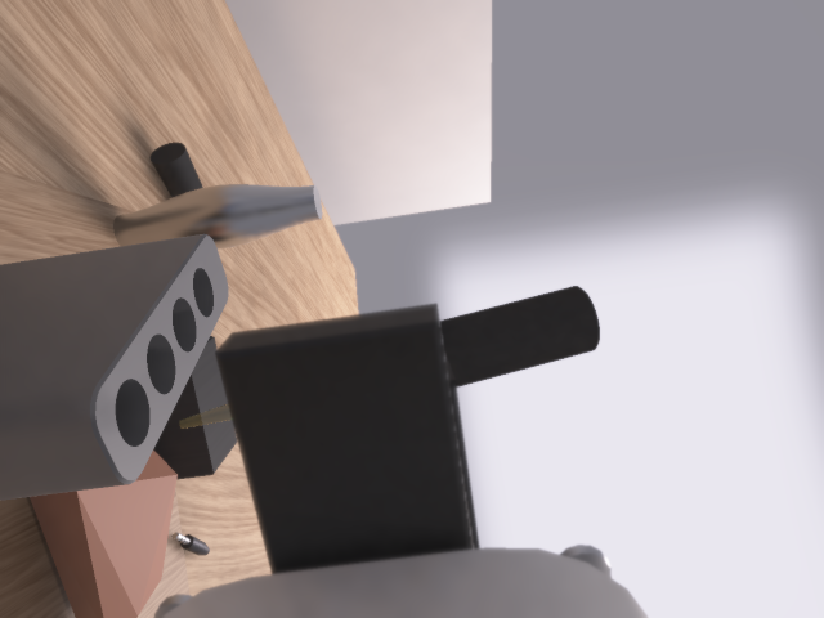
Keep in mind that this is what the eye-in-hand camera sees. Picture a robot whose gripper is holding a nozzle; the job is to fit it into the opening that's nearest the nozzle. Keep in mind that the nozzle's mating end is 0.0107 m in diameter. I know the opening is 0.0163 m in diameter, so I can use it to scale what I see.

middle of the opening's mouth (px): [133, 412]
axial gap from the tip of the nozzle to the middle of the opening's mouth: 10 mm
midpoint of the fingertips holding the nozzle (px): [413, 354]
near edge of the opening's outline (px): [115, 414]
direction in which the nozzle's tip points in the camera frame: [-0.97, 0.25, -0.07]
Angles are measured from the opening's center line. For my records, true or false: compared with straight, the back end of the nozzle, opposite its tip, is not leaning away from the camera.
False
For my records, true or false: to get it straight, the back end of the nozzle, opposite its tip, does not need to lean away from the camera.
True
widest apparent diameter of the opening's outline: 68 px
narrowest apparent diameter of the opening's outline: 35 px
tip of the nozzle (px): [181, 424]
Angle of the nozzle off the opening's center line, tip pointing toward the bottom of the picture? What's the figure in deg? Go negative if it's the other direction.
+7
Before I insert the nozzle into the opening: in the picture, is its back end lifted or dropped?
Lifted
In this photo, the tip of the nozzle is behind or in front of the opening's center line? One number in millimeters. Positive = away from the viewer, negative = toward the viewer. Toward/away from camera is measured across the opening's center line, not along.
+4
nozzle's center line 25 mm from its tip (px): [281, 398]
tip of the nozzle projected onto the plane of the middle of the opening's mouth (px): [143, 429]
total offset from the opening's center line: 6 mm
